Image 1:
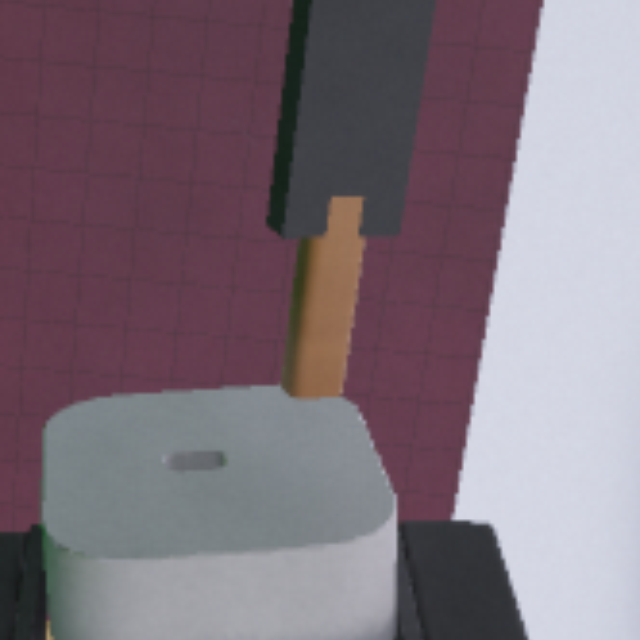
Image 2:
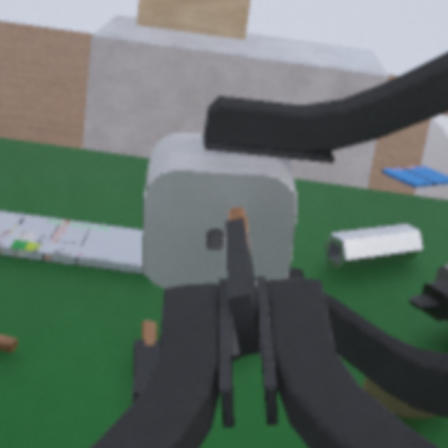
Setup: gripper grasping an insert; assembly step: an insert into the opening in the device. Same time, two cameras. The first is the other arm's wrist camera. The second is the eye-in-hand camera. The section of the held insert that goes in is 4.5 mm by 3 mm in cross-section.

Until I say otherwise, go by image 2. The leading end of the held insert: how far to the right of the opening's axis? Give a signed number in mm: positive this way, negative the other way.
4
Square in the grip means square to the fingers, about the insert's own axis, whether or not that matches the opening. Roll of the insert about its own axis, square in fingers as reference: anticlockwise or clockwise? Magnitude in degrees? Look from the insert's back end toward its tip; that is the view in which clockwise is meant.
7.9° anticlockwise
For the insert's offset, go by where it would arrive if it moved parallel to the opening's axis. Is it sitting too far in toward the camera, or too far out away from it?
Too far in toward the camera
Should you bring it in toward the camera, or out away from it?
Out away from it
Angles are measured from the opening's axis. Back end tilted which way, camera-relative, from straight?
Toward the camera.
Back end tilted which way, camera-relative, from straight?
Toward the camera.
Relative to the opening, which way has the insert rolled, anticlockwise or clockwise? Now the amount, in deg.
15.4° anticlockwise
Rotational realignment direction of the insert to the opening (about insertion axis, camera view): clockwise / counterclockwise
clockwise
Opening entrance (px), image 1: x=195, y=460
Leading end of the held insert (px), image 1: x=310, y=390
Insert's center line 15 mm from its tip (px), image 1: x=337, y=195
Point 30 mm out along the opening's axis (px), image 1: x=181, y=76
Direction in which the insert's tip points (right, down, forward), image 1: [-0.09, 0.90, 0.43]
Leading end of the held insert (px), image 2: x=238, y=218
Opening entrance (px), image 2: x=215, y=239
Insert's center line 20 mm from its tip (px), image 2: x=240, y=262
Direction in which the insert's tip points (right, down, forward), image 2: [0.00, -0.35, 0.94]
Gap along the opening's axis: 7 mm
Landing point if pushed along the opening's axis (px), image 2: x=237, y=200
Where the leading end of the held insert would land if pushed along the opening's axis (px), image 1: x=311, y=473
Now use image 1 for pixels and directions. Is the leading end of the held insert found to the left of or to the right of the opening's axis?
Right
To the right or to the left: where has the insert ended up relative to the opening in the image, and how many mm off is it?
To the right, 9 mm
